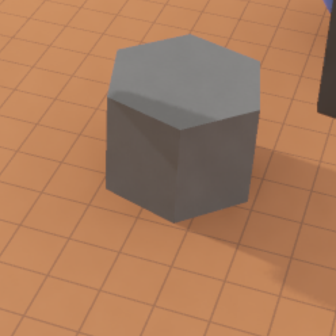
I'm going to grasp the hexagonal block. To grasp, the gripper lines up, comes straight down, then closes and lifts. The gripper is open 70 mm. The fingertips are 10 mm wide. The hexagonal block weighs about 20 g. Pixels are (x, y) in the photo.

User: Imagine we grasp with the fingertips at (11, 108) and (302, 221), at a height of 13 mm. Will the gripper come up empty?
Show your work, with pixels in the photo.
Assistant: Way in: clear.
The fingers overlap it by 12 mm from their tips.
They meet a corner or a slope.
That's too steep for friction to hold.
Answer: Yes
